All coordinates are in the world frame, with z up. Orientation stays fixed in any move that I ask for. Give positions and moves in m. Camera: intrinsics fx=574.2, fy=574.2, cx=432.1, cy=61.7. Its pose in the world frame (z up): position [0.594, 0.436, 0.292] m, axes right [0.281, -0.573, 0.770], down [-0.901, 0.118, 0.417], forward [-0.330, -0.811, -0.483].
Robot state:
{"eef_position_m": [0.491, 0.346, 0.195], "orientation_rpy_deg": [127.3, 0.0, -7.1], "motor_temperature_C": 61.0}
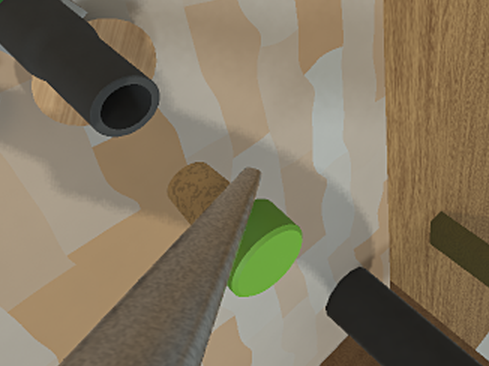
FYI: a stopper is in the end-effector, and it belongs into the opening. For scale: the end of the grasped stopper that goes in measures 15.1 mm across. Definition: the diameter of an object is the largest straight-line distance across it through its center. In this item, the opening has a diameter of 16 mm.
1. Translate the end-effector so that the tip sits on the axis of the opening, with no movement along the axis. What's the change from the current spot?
[0.002, -0.003, 0.000]
